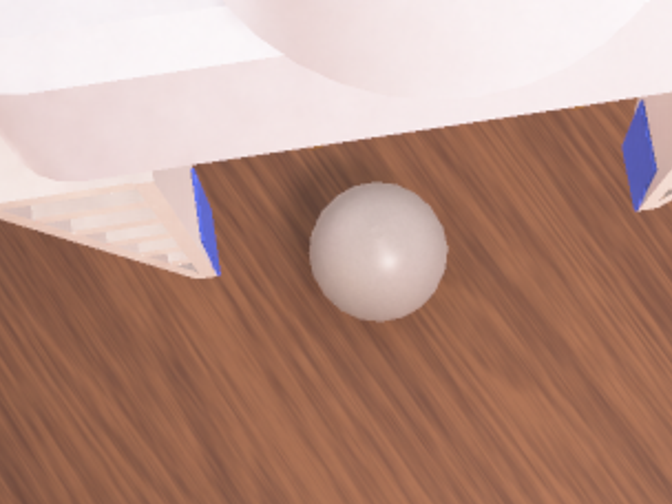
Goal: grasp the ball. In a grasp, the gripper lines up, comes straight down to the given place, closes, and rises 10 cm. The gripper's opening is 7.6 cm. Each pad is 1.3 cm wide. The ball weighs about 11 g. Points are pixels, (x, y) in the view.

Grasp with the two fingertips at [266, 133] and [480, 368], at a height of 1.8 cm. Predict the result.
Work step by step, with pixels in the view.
Way in: clear.
The fingers overlap it by 1.4 cm from their tips.
Width at the pads: 3.1 cm
Once gripped, the pads press on it about 10° from head-on.
Weight: about 11 g
Center of mass: [378, 252], 0.1 cm horizontally from the middle of where it's gripped
The pads can hold that.
Answer: It's held firmly, and lifts cleanly.
